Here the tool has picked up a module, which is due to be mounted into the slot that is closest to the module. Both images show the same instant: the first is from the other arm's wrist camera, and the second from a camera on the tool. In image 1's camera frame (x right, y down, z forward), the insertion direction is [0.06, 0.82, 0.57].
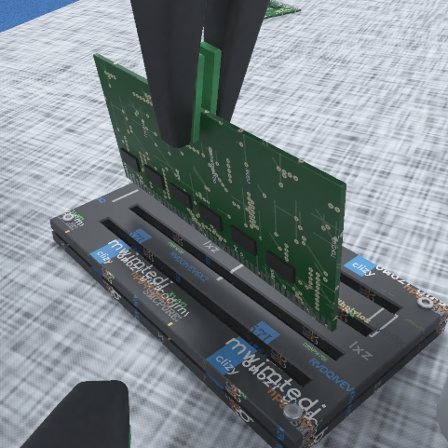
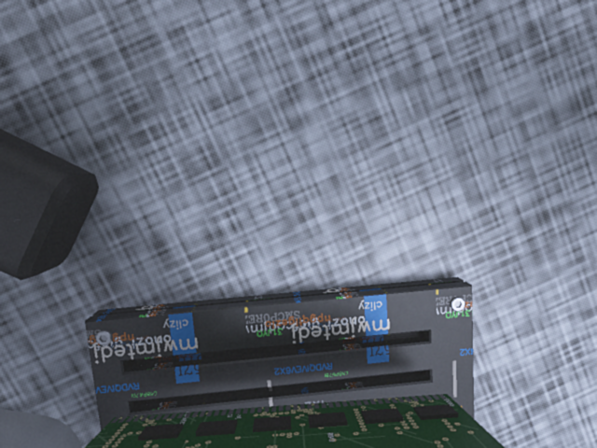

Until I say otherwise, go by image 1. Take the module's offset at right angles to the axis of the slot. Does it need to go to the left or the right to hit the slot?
right
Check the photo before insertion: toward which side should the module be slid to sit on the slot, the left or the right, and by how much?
The right, 1.9 mm
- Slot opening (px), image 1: (218, 267)
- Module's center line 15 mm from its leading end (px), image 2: (282, 432)
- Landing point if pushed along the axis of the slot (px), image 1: (212, 271)
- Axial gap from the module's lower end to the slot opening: 13.5 mm
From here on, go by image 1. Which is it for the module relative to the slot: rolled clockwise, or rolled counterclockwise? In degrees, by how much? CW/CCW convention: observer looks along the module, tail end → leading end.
1° clockwise
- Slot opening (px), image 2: (283, 391)
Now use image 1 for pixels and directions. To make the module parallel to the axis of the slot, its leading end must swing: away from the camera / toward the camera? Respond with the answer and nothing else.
Toward
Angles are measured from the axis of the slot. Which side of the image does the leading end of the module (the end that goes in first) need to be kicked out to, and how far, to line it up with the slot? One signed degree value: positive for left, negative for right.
6°
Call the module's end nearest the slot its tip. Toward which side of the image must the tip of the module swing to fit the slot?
Left
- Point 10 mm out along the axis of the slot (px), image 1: (218, 244)
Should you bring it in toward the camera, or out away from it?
Out away from it
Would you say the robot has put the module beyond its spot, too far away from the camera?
No
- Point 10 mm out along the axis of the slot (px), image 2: (284, 409)
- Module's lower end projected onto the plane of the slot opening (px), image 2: (281, 383)
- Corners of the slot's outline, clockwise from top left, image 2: (129, 402), (429, 370), (429, 381), (130, 413)
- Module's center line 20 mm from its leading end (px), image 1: (205, 193)
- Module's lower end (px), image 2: (282, 407)
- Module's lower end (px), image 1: (212, 239)
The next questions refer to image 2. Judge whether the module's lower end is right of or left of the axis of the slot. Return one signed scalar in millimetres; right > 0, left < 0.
-0.4
